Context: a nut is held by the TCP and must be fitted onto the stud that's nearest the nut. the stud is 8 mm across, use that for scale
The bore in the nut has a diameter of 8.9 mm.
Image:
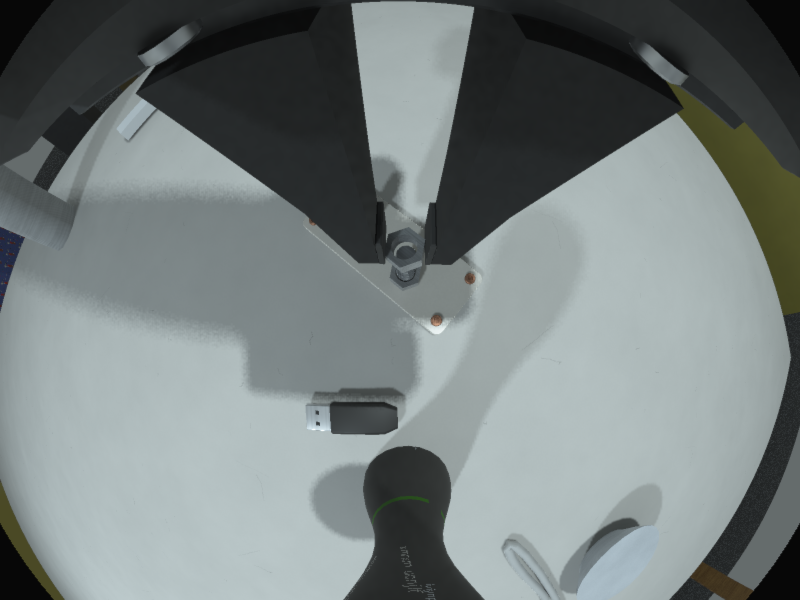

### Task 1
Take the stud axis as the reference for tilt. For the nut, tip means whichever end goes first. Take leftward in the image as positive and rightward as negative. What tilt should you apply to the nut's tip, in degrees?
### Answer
6°
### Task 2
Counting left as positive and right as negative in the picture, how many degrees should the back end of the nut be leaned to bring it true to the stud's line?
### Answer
-6°
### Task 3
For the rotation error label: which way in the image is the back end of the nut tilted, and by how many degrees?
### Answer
Left, 6°
